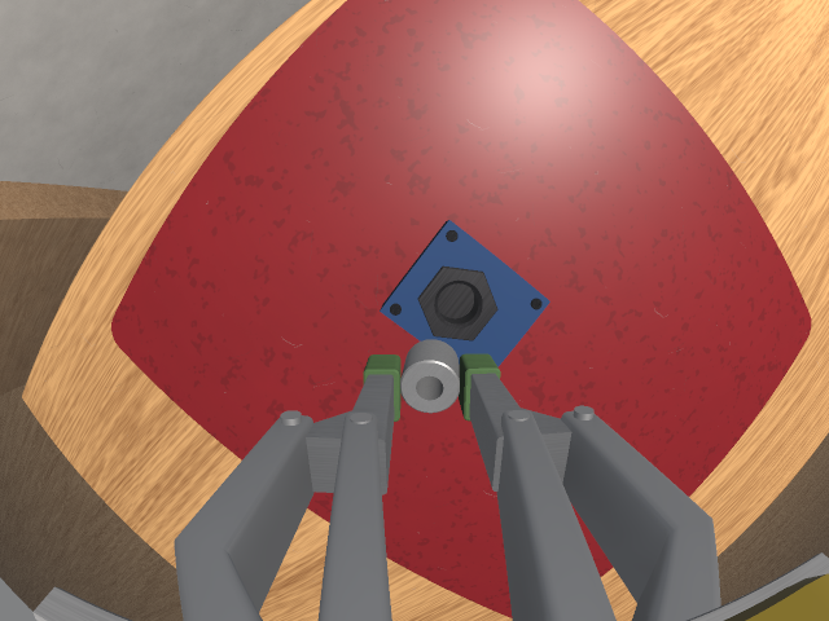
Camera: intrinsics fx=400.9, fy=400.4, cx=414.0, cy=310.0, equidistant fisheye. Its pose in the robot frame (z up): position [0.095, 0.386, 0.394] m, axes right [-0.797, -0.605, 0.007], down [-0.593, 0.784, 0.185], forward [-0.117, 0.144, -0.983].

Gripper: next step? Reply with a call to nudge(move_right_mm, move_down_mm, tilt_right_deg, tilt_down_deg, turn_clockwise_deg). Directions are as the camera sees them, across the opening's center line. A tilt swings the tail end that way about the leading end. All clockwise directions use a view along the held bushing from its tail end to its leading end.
nudge(14.6, -13.6, 5, -6, 0)
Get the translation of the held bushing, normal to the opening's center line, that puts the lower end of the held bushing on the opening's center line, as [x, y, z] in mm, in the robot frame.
[-3.4, -19.7, 0.0]
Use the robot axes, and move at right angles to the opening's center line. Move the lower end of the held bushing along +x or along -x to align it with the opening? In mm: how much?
-x, 3 mm
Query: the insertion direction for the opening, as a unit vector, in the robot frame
[0.00, 0.00, -1.00]
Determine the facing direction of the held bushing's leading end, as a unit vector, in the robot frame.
[0.00, -0.14, -0.99]
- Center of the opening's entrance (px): (458, 304)
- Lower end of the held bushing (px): (431, 364)
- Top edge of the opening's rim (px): (459, 284)
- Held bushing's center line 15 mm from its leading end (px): (430, 383)
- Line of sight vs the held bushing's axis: 25°
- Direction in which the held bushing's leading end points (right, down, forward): [0.08, -0.29, 0.95]
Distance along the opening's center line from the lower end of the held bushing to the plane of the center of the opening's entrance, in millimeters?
Can't tell exactly from nearly end-on: probably 40 to 60 mm. A side view would help.
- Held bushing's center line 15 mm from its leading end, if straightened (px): (434, 378)
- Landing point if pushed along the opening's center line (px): (427, 333)
